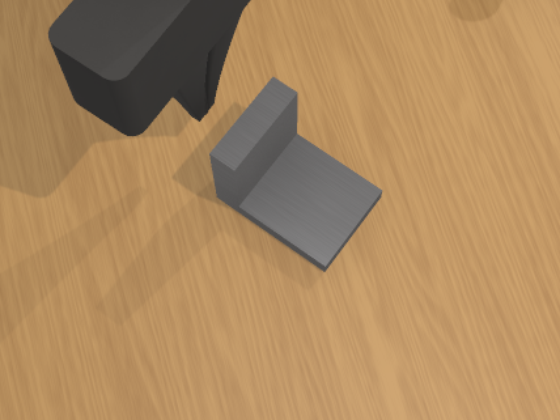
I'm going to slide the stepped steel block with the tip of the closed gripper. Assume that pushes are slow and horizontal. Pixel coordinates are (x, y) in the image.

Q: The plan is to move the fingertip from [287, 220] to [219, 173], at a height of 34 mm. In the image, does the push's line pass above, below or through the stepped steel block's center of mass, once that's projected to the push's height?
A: Below it

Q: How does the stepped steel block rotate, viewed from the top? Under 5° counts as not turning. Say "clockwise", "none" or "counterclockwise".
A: clockwise
